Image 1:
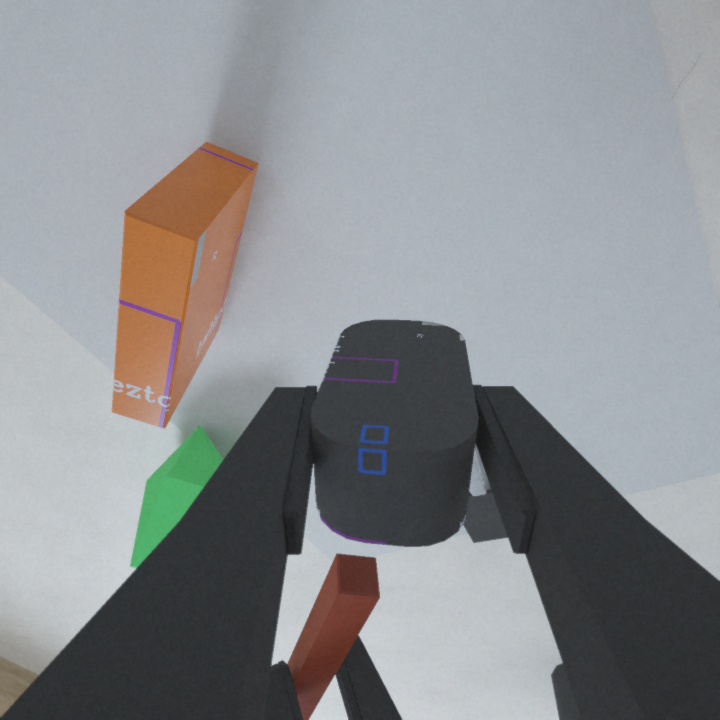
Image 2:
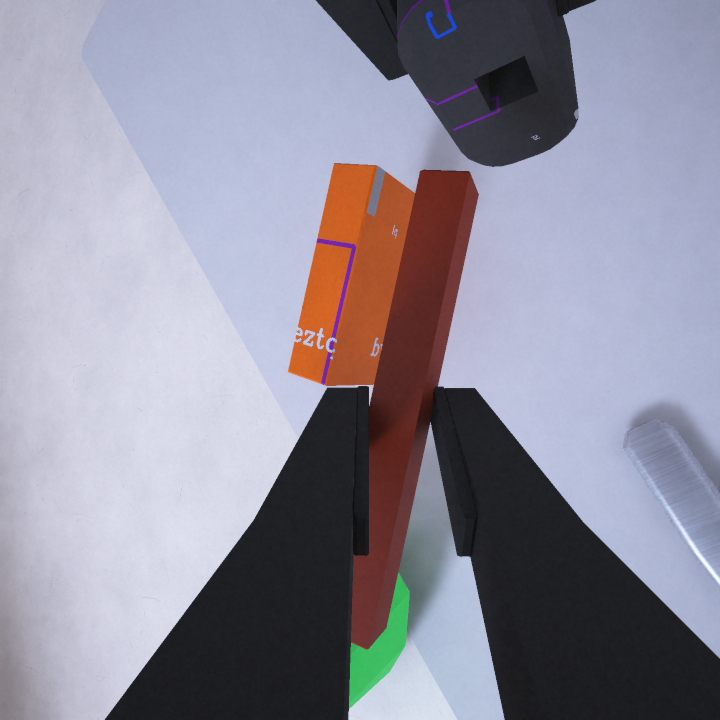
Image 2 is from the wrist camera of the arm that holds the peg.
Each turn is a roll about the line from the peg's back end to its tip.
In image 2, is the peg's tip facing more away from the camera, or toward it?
away

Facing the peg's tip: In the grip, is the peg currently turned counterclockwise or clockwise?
clockwise
